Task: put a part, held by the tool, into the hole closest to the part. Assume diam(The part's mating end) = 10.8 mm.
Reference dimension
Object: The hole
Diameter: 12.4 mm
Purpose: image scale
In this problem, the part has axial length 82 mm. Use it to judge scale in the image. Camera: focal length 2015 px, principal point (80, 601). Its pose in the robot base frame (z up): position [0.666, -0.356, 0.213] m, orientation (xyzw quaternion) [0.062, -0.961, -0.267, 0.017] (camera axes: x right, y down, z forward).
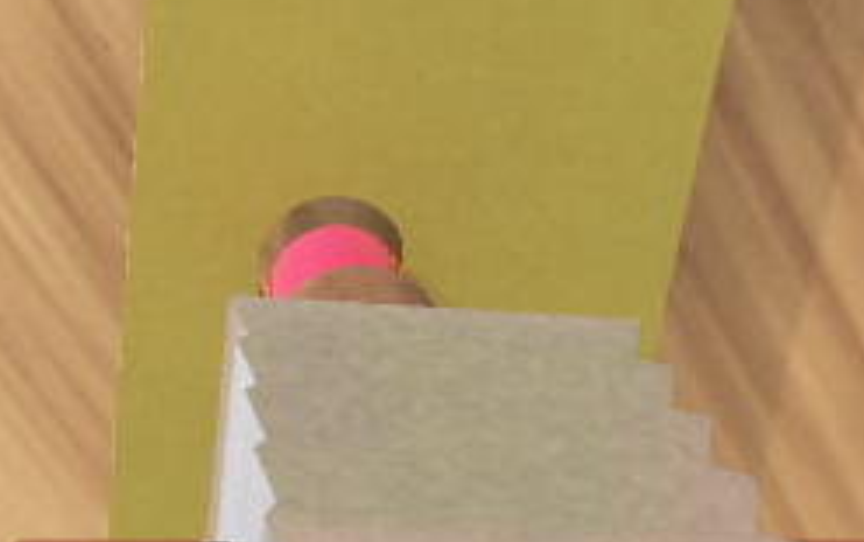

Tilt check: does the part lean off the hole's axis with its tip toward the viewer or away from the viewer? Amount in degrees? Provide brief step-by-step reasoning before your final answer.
If it were straight, the part would be seen about 23° from end-on
It's seen about 18° from end-on
Its back end leans 23 - 18 = 5° toward the viewer, so its tip points away from the viewer
So: away, 5°
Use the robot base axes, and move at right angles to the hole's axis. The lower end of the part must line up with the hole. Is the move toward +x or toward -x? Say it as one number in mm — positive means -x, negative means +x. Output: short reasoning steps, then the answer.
Move to the right ≈ 0.2 mm, along [-0.90, -0.43, 0.00]
Move away from the viewer ≈ -0.6 mm, along [-0.43, 0.90, 0.00]
x: 0.2 × -0.9 + -0.6 × -0.43 = 0.1 mm
So: -0.1
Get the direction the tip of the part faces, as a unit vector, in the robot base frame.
[-0.03, 0.09, -1.00]
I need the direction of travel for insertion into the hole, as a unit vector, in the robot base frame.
[0.00, 0.00, -1.00]
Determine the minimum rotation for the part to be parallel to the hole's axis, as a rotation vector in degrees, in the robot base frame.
[-5, -2, 0]
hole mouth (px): (331, 268)
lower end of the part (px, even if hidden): (334, 289)
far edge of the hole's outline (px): (349, 334)
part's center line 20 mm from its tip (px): (360, 371)
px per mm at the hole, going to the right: 12.3
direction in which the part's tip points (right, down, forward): [0.02, -0.44, 0.90]
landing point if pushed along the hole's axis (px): (330, 275)
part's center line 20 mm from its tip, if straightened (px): (364, 395)
